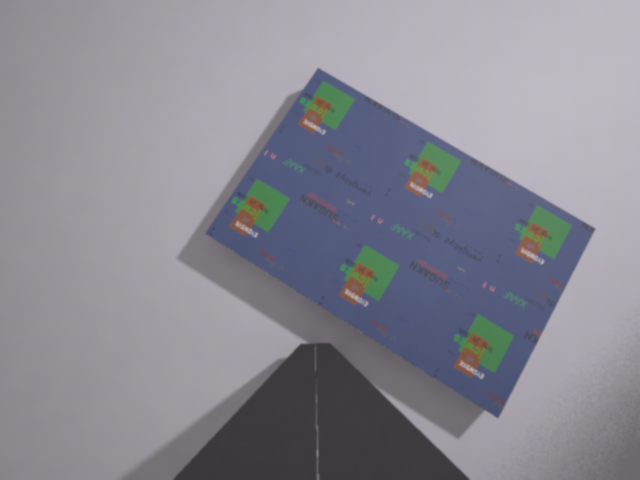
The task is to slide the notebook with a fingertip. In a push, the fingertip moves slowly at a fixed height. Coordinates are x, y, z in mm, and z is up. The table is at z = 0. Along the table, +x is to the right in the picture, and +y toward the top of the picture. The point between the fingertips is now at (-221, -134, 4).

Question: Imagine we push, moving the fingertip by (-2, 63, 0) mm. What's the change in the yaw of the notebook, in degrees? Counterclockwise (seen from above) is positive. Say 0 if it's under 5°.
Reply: -27

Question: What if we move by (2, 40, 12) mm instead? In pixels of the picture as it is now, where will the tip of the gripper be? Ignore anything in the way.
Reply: (320, 262)

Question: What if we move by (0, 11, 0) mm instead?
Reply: (315, 334)
